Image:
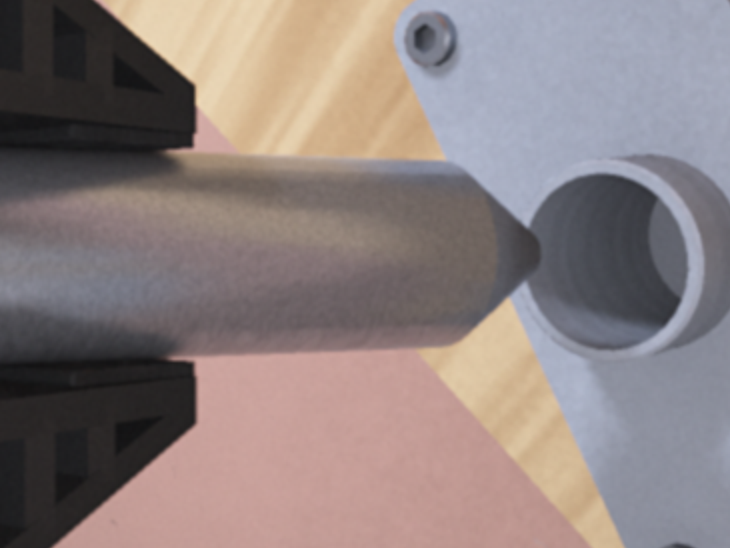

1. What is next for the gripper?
Swing the held shaft's rear end 8 degrees down in the image and 18 degrees closer to the camera, pivoting on its tip. Shift the held shaft 2.4 mm down in the image and 2.8 mm closer to the camera. Then slide it straight in.
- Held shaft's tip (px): (525, 253)
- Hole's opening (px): (602, 262)
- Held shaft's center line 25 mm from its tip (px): (312, 254)
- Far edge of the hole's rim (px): (525, 276)
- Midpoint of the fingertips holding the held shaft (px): (129, 255)
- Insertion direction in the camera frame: [0.71, -0.11, 0.70]
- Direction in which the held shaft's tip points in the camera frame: [0.90, -0.01, 0.44]
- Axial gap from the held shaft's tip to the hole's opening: 9.7 mm
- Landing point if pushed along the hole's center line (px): (574, 244)
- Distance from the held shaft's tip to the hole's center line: 3.7 mm
